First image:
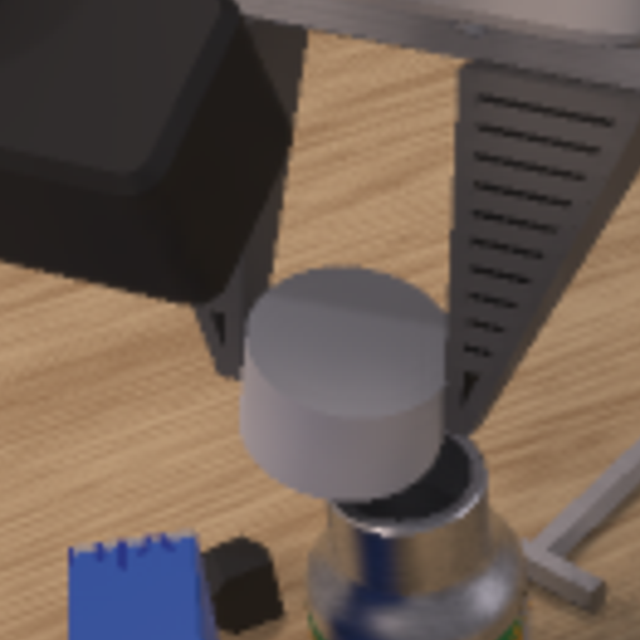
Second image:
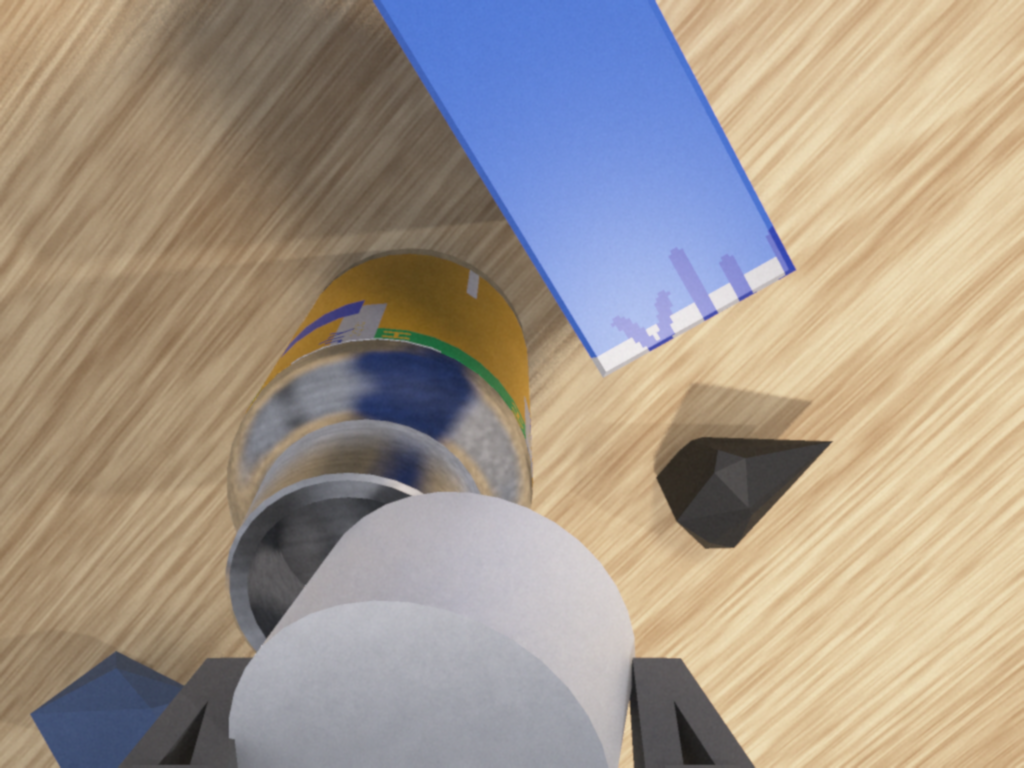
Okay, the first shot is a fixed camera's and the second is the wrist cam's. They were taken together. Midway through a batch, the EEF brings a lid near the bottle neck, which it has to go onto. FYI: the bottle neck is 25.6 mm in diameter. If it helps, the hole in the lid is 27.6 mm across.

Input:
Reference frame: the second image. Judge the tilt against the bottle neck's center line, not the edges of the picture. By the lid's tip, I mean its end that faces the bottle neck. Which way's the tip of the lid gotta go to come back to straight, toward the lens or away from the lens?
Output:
Away
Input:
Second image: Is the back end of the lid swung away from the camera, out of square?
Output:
Yes
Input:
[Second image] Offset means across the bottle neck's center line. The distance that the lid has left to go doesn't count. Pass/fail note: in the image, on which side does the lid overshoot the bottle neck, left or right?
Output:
Right
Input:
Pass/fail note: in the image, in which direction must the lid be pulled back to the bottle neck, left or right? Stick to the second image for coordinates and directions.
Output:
Left
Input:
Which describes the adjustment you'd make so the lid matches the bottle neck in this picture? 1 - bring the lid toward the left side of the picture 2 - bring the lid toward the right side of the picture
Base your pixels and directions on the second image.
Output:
1
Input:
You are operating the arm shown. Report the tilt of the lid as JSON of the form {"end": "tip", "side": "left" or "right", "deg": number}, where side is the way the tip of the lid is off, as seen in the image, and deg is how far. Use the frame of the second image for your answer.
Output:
{"end": "tip", "side": "right", "deg": 12}
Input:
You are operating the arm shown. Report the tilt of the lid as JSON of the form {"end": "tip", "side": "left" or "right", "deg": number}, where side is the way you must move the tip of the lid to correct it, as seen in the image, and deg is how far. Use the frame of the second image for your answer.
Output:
{"end": "tip", "side": "left", "deg": 12}
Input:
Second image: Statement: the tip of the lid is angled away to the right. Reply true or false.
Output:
true
